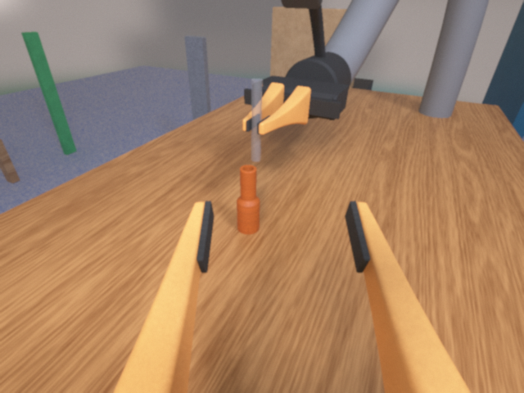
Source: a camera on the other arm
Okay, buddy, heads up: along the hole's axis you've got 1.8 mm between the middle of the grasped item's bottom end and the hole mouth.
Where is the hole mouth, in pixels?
(248, 168)

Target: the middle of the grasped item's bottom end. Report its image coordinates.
(255, 159)

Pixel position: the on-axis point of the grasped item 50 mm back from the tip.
(256, 107)

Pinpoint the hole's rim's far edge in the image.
(248, 165)

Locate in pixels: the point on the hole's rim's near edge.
(248, 171)

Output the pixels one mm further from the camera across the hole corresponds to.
0.5

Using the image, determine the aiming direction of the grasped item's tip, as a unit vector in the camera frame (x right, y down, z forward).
[-0.02, 0.84, 0.54]

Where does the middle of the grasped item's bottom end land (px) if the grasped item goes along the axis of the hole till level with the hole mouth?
(255, 161)

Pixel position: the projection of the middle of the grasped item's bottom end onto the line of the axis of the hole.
(248, 166)

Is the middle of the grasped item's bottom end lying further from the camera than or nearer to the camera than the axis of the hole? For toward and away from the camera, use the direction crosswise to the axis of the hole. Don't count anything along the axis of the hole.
Further

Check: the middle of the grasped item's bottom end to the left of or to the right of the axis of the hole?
Right

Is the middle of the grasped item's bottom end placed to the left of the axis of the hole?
No

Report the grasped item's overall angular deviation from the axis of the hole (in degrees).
0°
